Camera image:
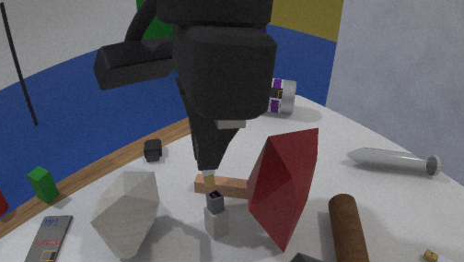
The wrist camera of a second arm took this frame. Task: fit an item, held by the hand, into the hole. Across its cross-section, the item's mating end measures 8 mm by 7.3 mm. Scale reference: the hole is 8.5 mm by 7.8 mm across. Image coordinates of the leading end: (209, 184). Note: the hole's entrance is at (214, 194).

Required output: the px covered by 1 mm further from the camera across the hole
0.8
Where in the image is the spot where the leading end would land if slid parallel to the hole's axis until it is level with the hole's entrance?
(210, 191)
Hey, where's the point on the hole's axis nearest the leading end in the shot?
(214, 187)
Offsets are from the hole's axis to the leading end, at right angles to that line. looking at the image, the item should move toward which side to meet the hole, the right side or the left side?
the right side
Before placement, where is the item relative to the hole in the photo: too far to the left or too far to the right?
It's too far to the left.
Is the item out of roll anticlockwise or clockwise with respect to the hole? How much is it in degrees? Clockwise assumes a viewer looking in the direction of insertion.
Unclear from this view: probably between 35° clockwise and 2° anticlockwise. A closer look or another angle would help.
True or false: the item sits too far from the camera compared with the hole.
True
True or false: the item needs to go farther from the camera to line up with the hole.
False
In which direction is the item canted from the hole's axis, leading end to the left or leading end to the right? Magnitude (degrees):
right, 3°
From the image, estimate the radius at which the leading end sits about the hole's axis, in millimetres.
5 mm
